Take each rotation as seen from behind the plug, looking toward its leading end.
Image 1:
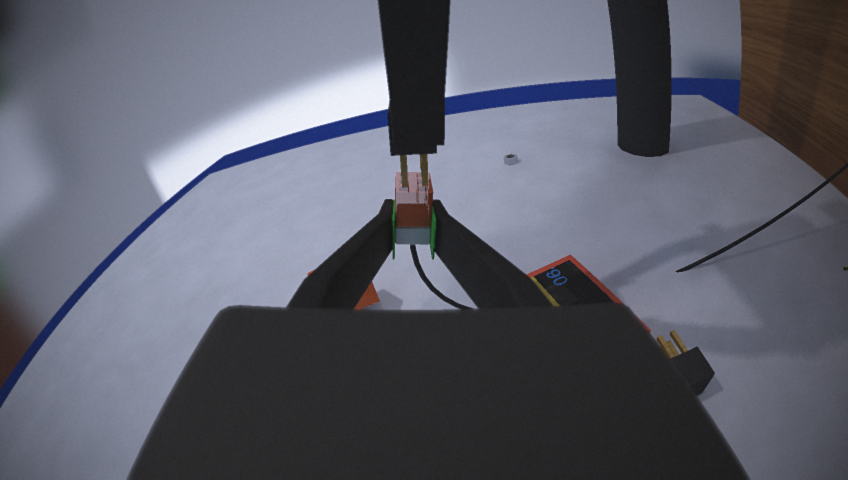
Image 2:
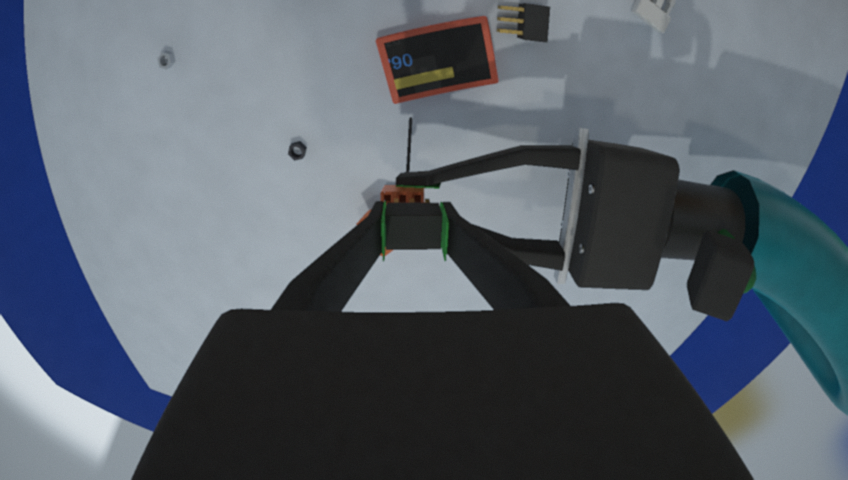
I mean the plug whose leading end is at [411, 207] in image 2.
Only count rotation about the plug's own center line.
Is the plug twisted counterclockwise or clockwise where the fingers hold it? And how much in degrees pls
0°
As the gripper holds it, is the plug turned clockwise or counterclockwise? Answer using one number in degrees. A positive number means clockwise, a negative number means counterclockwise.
0
